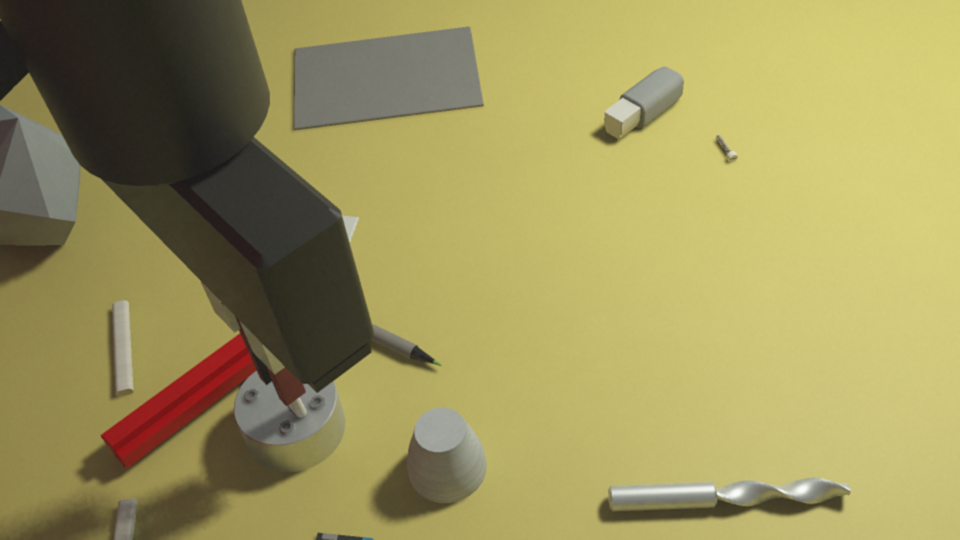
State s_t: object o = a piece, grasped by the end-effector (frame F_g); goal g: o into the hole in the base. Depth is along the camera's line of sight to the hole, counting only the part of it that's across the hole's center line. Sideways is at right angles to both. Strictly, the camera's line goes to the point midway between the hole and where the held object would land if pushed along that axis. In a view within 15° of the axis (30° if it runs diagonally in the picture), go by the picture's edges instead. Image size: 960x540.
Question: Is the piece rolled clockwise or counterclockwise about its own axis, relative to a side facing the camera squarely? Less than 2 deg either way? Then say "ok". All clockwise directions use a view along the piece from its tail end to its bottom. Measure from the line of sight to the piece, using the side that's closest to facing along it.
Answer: Counterclockwise

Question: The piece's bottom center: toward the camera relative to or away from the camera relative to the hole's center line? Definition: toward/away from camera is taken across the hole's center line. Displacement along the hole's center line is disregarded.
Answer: Toward

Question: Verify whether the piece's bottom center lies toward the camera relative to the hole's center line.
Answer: Yes

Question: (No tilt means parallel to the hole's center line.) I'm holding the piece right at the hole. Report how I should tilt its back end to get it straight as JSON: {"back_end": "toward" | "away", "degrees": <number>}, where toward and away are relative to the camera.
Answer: {"back_end": "away", "degrees": 7}

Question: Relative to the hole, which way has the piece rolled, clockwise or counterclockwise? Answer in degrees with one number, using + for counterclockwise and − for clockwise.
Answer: -4
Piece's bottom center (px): [298, 409]
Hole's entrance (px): [295, 407]
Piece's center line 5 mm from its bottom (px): [296, 404]
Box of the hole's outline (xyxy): [287, 400, 303, 414]
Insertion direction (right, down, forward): [0.07, 0.65, 0.76]
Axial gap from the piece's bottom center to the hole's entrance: 1.7 mm
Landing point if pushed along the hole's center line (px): [299, 411]
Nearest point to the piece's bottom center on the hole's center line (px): [294, 405]
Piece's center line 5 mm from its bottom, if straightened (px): [296, 403]
